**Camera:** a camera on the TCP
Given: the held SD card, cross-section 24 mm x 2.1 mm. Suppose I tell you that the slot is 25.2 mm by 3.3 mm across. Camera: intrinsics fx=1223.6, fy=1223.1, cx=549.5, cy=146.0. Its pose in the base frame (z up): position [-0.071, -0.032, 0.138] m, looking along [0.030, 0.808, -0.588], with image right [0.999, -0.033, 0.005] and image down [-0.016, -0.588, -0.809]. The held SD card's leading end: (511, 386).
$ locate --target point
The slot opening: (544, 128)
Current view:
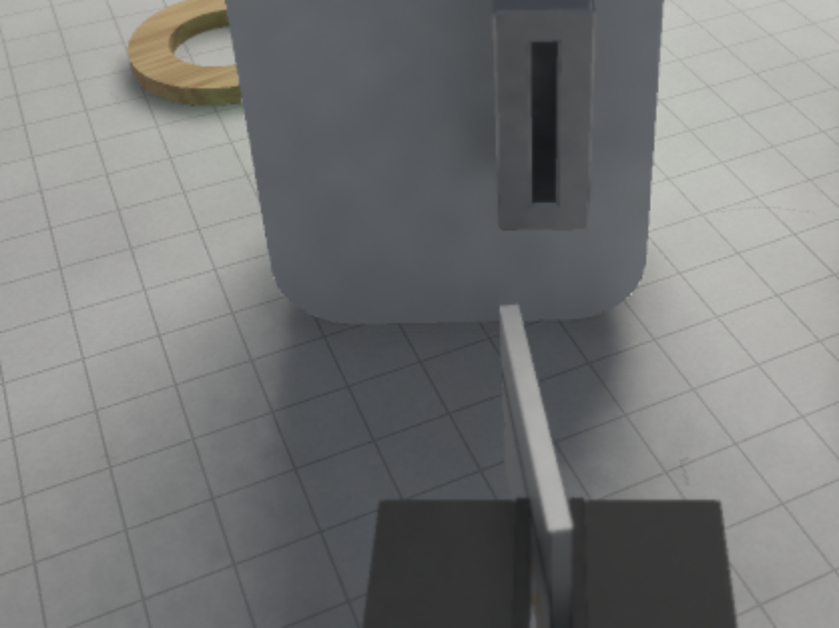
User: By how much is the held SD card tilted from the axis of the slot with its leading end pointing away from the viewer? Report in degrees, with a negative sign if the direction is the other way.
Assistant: 5

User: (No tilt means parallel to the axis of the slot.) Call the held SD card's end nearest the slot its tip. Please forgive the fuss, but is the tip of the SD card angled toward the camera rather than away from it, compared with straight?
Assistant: No

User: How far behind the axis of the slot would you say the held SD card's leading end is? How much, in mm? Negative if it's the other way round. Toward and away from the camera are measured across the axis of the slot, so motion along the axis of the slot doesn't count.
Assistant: 14.3

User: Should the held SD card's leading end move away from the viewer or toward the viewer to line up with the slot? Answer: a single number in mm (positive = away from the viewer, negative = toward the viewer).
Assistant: -14.3

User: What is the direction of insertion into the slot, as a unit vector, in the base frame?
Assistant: [0.00, 1.00, 0.00]

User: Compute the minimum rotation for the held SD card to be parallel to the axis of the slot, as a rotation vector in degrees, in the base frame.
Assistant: [5, 0, -8]

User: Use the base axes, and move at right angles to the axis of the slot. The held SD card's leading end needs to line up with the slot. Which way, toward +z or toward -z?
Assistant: +z

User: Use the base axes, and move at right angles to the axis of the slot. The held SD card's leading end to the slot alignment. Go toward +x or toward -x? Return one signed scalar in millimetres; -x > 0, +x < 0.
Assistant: -4.7

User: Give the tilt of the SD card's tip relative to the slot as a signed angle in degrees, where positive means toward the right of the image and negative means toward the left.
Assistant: -8°

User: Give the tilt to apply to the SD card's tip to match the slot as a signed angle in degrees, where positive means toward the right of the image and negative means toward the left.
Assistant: +8°

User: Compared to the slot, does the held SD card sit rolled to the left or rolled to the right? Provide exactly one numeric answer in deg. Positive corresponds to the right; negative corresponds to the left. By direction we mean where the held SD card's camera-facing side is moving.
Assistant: 0

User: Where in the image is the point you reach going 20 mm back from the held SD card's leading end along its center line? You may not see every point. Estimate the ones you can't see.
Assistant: (540, 521)

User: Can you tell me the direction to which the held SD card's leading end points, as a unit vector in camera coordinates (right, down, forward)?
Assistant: [-0.17, -0.51, 0.84]

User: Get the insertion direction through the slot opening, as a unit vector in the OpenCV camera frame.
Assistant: [-0.03, -0.59, 0.81]

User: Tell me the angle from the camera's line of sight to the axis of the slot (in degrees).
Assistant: 35

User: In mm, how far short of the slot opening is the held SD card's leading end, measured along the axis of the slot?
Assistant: 30.7 mm

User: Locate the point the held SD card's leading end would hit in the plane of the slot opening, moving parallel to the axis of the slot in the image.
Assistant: (509, 216)

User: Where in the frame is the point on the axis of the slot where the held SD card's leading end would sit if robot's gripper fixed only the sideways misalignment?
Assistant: (552, 293)

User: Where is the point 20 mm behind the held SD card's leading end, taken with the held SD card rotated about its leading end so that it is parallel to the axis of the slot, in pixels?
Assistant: (512, 534)
